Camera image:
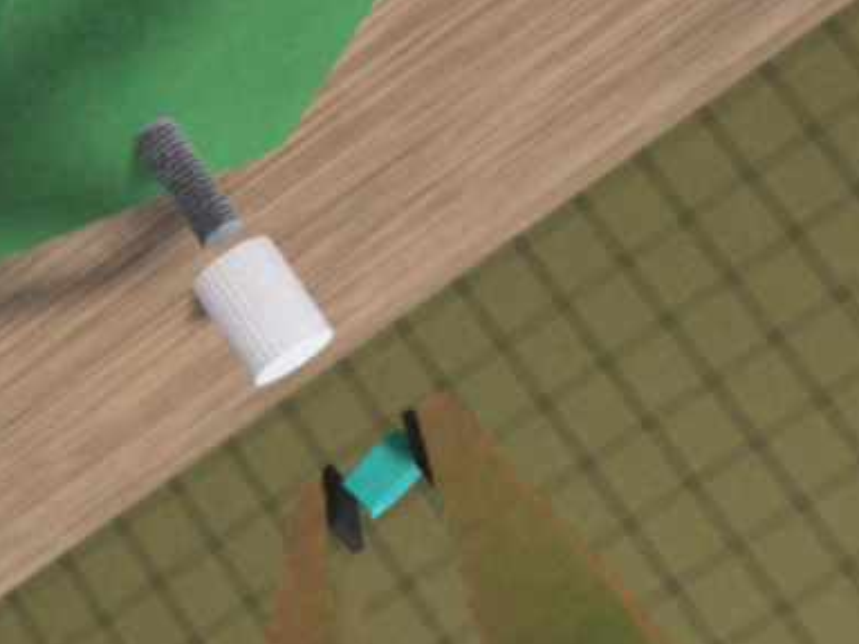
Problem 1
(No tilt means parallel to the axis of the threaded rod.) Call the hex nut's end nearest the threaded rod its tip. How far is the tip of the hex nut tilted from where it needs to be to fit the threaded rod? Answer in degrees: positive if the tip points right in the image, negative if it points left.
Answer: -11°

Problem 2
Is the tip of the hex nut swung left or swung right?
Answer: It's swung left.

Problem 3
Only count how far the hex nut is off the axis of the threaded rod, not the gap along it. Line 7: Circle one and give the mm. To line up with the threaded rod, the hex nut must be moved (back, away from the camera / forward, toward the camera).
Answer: Forward, toward the camera, 3 mm

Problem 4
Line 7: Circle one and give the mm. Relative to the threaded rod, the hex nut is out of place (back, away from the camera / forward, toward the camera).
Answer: Back, away from the camera, 3 mm

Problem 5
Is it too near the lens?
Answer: No
